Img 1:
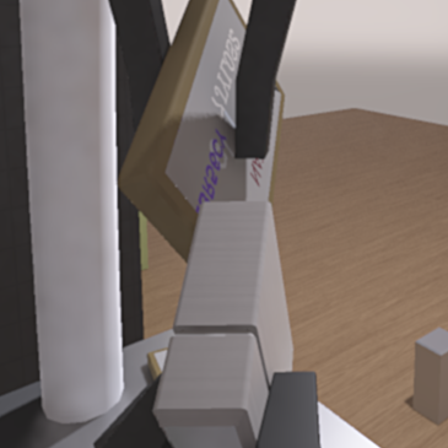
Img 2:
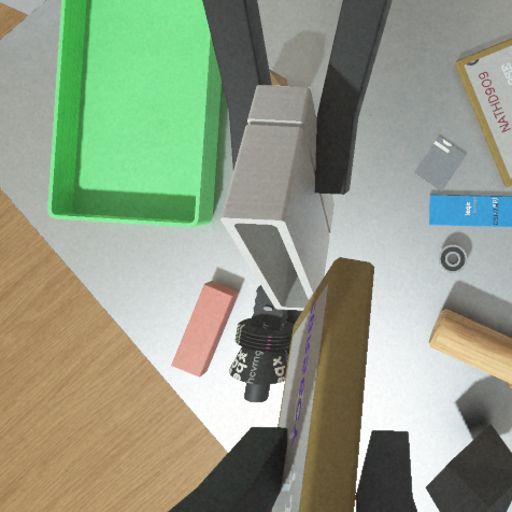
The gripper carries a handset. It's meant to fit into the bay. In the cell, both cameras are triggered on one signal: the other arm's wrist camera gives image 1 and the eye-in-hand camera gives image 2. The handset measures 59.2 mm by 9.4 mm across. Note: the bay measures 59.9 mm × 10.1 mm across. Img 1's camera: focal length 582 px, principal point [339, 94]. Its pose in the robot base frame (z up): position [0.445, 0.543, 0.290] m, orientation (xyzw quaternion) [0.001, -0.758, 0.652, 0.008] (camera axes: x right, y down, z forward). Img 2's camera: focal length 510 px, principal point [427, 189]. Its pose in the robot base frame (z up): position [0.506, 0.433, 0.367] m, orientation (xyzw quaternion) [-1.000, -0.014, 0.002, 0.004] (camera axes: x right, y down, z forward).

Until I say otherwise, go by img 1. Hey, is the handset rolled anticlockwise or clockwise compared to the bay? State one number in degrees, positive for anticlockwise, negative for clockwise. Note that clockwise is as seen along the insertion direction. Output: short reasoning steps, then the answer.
Across its tip, its midline runs from [182, 258] to [208, 252]
Matched to the bay, that would run from [181, 256] to [210, 255]
So it's rolled about 19° clockwise
Answer: -19
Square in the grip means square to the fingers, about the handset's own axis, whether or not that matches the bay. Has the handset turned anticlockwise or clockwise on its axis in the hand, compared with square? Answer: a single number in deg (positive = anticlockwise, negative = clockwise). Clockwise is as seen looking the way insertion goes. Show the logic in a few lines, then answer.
Across its tip, its midline runs from [182, 258] to [208, 252]
Square in the fingers, that would run from [181, 255] to [210, 256]
So it's rolled about 22° clockwise
Answer: -22
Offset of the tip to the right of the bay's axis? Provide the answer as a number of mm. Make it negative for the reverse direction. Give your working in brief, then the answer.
Tip at [195, 255], bay at [253, 287]
Gap along the axis ≈ 7.4 mm
Pushed straight in, it lands at [190, 281]
Its miss has a component of 63.5 px to the left
Scale that way ≈ 4.16 px/mm
Offset = 63.5 / 4.16 = 15.3 mm
Answer: -15.3
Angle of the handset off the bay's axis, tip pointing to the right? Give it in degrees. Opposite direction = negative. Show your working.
Tip at [195, 255]
50 mm back along its center line: [225, 122]
If it were straight, that would be at [225, 121]
The difference has a component of 0.3 px to the right
At about 3.2 px/mm, that's 0.3 / 3.2 = 0.1 mm
Its back end leans asin(0.1 / 50) = 0° that way
Answer: 0
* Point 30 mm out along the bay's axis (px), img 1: [265, 192]
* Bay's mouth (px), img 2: [279, 273]
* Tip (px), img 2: [328, 297]
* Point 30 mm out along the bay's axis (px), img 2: [258, 384]
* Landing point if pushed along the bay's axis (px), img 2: [331, 271]
